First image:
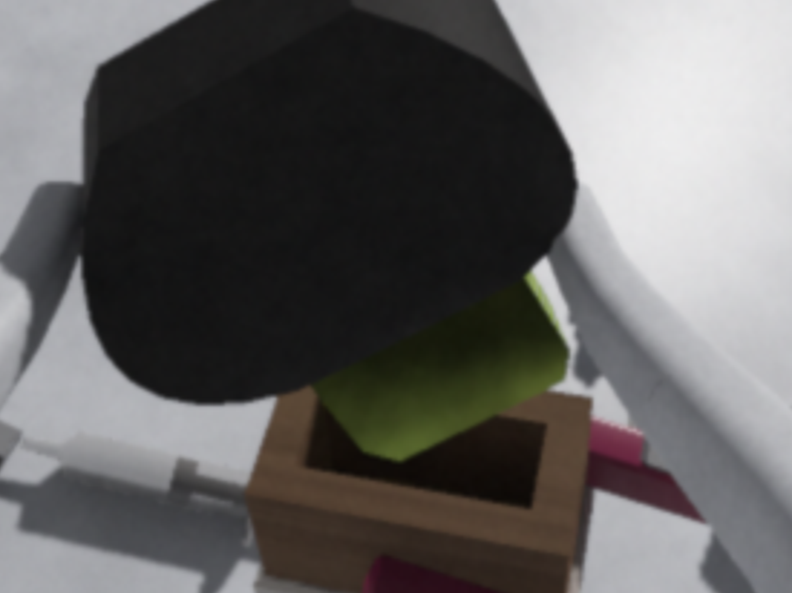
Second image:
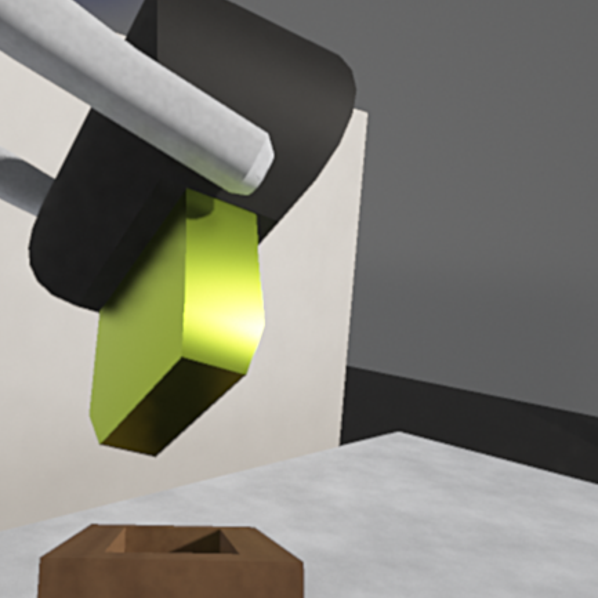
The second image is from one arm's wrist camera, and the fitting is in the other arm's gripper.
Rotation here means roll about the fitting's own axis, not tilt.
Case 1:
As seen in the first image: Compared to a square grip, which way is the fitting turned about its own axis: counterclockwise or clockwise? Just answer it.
counterclockwise

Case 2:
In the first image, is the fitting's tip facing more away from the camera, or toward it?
away
